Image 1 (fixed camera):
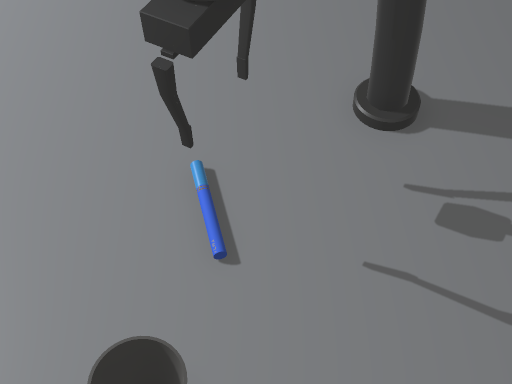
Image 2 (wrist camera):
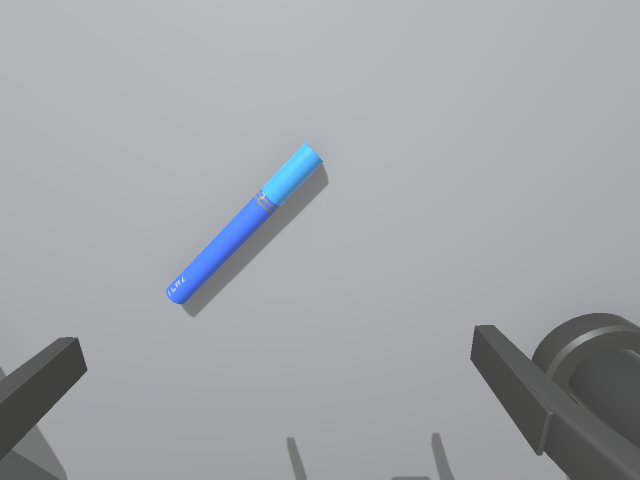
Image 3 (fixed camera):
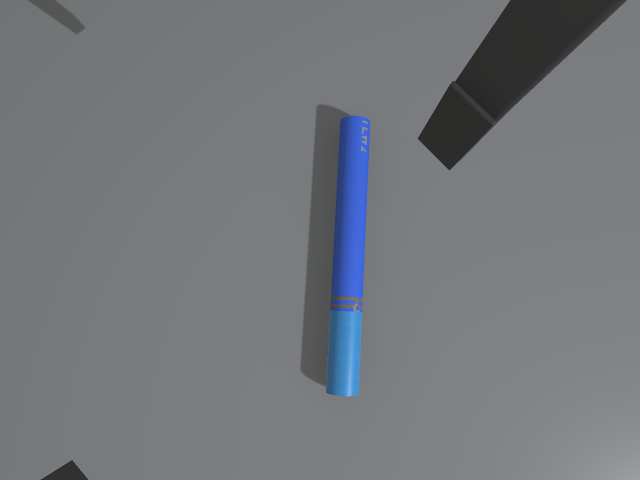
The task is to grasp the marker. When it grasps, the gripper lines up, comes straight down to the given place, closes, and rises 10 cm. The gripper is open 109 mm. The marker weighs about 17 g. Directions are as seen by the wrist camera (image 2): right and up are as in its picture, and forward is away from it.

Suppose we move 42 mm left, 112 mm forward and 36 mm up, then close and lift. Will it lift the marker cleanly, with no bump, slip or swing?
No
